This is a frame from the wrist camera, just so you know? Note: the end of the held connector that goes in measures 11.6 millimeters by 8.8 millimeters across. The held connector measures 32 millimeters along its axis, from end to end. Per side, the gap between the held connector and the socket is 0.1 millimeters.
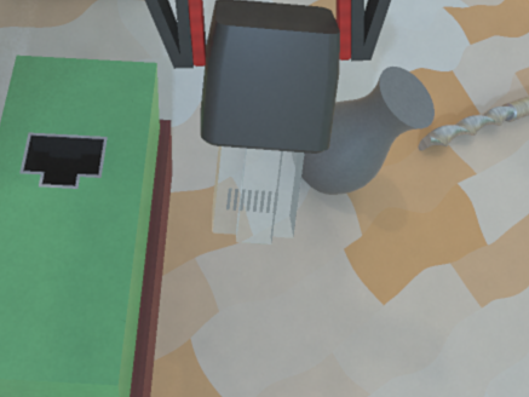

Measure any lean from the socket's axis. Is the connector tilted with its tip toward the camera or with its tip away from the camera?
It's tilted 31° with its tip toward the camera.
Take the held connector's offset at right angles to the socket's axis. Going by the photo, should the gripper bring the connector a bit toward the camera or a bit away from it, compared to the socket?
A bit away from the camera, 17.6 mm.
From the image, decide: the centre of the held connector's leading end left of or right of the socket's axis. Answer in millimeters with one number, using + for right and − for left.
27.8
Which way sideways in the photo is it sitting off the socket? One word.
right
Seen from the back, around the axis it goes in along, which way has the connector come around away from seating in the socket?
Counterclockwise
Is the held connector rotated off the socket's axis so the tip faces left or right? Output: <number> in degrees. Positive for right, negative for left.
-7
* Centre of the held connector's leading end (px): (251, 225)
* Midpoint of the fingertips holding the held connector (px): (271, 54)
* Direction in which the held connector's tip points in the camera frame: [-0.10, 0.95, 0.29]
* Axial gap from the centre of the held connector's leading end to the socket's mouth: 4.8 mm
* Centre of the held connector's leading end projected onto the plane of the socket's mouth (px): (250, 241)
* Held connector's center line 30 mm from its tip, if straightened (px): (262, 102)
